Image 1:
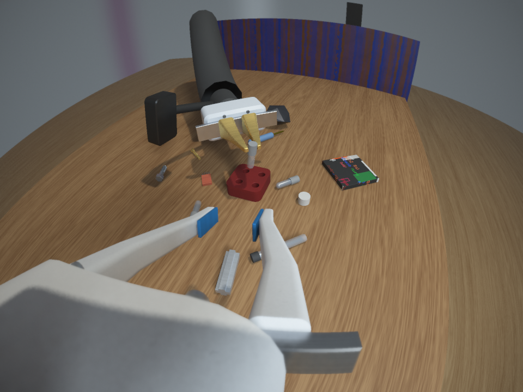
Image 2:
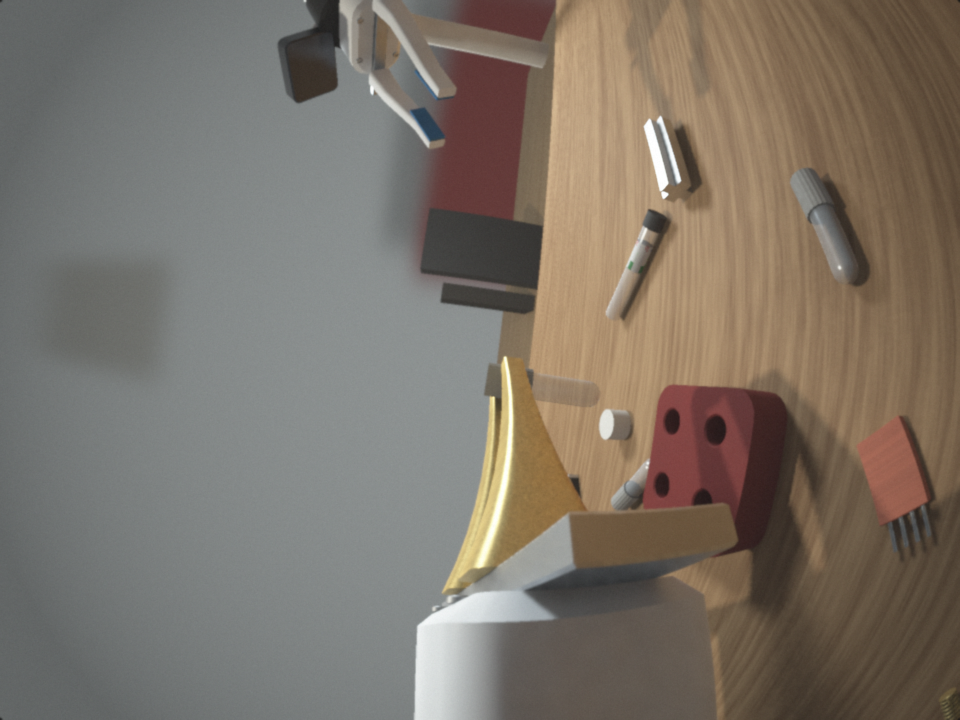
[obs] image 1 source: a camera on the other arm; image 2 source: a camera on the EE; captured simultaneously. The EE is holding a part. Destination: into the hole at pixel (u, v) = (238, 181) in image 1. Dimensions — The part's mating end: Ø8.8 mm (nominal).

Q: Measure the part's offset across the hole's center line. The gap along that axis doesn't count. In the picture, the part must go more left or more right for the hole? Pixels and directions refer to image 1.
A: More left

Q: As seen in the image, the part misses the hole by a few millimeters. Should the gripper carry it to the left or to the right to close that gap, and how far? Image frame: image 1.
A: To the left, 16.4 mm

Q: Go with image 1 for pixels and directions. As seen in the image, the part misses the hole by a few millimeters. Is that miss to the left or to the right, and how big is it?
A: To the right, 16.4 mm

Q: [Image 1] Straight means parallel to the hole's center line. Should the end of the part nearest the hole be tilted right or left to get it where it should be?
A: right

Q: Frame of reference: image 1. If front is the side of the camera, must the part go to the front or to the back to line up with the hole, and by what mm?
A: To the back, 16.4 mm.

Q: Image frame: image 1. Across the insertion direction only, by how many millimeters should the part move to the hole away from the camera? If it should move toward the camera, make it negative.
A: +16.4 mm

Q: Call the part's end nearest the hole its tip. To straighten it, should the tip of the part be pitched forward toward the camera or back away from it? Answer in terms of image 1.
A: The tip should be pitched forward toward the camera.
